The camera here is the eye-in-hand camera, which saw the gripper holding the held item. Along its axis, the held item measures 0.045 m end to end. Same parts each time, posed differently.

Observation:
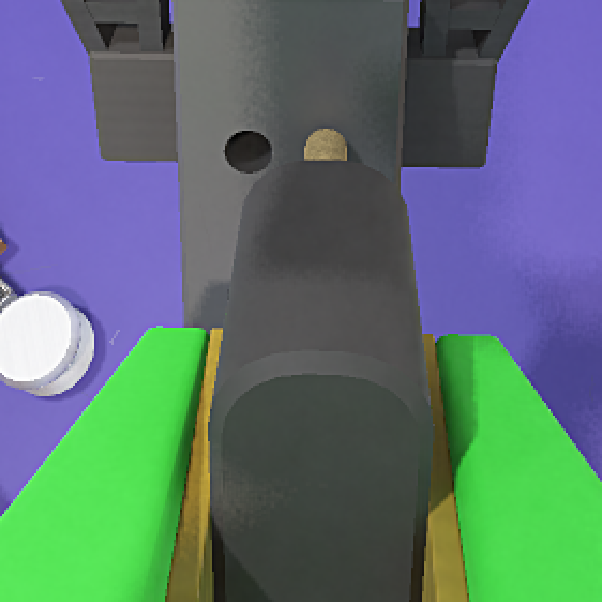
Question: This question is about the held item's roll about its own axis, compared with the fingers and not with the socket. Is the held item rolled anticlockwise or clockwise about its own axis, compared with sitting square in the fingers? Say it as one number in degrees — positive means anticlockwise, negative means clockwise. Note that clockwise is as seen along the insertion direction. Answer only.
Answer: 0
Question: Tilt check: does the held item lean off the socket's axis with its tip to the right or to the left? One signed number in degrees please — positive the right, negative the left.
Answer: 0

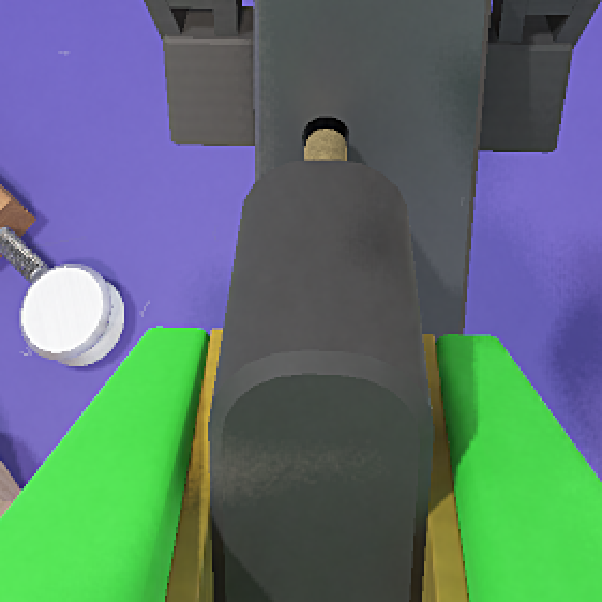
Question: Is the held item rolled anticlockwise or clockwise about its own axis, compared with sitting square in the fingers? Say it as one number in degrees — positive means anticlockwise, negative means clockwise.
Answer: 0
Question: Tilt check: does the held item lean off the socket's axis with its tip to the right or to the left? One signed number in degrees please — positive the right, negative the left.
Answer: 0

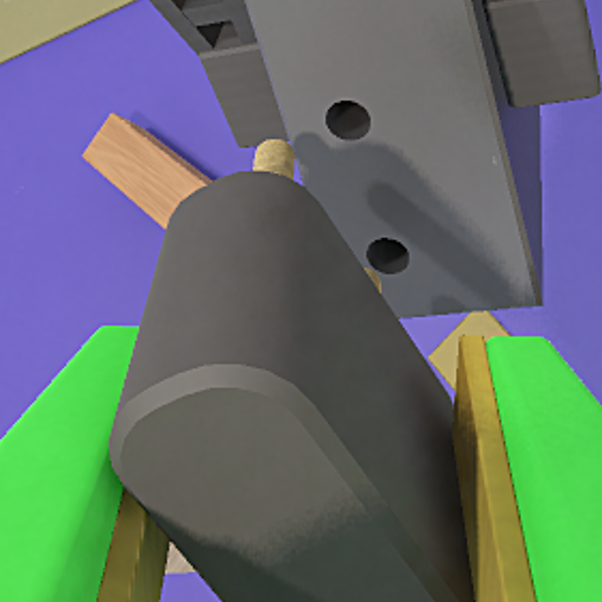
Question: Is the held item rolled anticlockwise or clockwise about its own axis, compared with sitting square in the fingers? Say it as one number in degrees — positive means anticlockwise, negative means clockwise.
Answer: 31
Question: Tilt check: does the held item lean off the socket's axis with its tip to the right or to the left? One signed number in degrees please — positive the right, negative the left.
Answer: -9

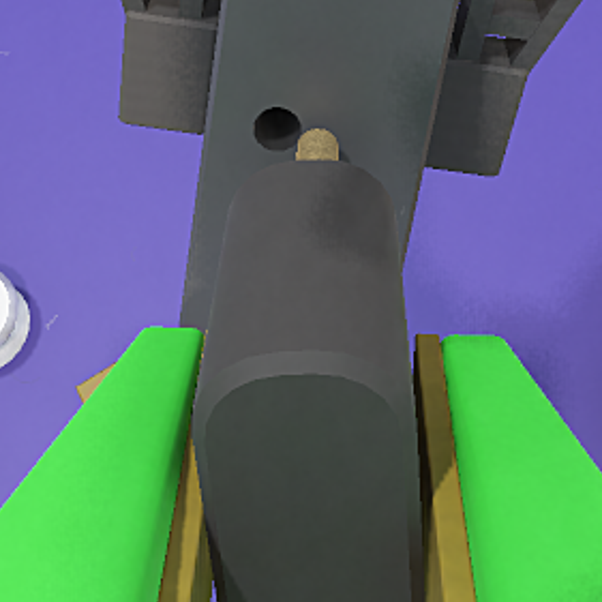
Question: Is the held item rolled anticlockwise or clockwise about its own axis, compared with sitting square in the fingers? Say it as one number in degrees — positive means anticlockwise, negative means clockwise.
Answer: 5
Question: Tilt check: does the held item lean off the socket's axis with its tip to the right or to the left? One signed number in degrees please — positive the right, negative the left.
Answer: 0

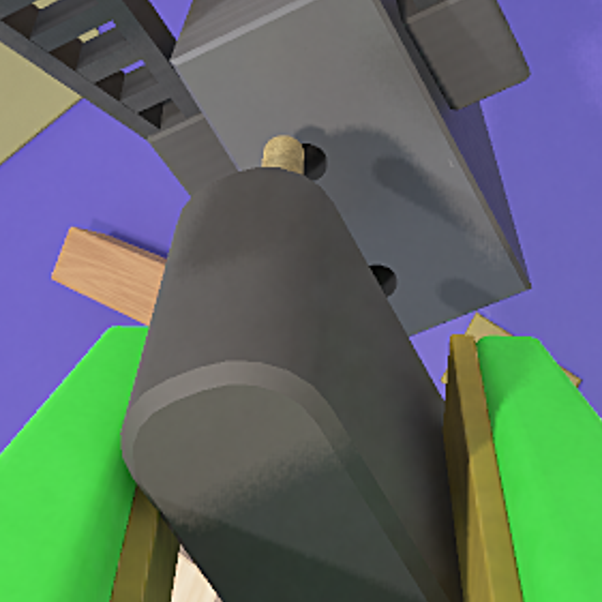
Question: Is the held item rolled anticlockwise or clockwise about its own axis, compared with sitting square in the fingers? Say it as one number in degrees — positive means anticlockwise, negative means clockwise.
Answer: 27
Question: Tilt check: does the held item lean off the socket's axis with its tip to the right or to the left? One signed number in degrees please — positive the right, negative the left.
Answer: 0

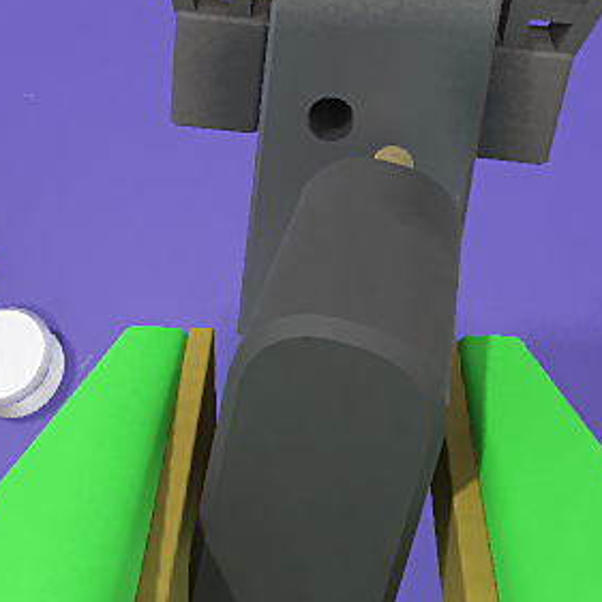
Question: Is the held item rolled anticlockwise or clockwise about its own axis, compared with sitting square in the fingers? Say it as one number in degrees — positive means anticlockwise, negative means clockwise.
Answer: -11
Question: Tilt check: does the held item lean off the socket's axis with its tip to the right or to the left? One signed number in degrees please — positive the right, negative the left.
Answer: 10

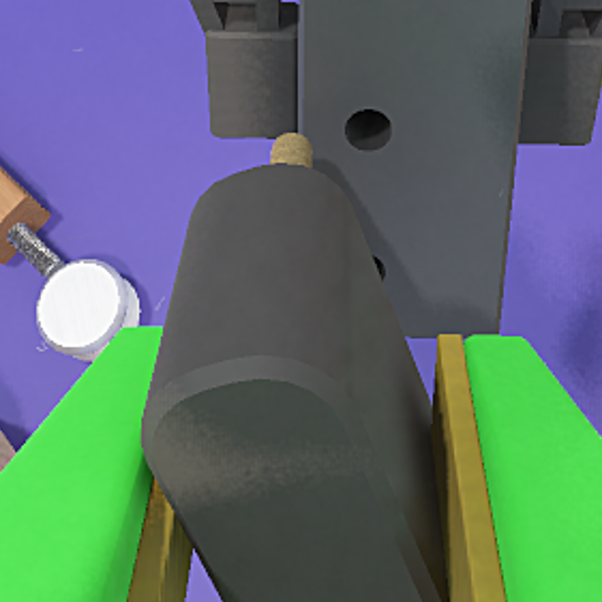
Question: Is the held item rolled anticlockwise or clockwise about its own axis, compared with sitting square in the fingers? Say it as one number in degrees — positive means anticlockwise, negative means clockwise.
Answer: 21
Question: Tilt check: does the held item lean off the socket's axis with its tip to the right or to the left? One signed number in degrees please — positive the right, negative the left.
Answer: 0

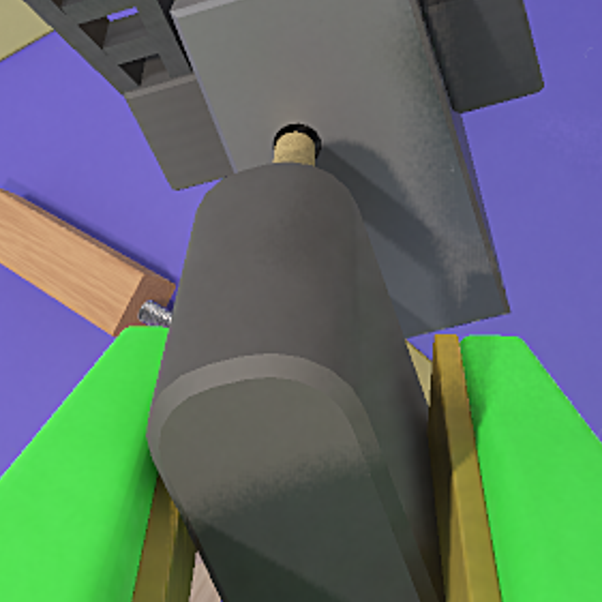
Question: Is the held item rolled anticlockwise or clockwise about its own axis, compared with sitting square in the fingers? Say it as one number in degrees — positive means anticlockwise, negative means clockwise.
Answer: 19
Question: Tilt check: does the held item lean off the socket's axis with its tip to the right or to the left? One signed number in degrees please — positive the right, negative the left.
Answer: 0
